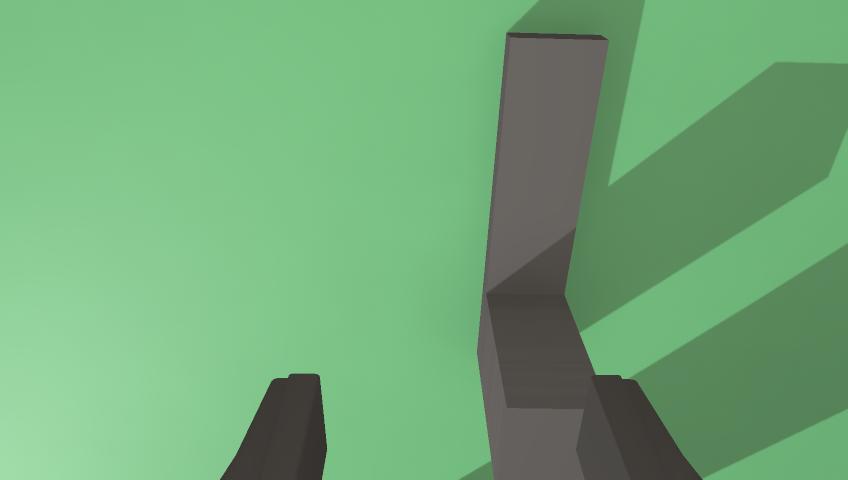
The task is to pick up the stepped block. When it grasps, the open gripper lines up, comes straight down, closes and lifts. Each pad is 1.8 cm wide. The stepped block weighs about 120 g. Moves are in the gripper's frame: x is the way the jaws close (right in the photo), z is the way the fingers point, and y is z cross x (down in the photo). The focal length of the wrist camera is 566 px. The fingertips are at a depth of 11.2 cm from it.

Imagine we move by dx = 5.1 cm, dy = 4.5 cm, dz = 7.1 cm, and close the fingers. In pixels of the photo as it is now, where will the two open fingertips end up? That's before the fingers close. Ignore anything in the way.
[510, 355] and [657, 355]

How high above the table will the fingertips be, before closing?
5.1 cm

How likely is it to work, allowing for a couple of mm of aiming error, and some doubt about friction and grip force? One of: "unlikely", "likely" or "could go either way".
unlikely
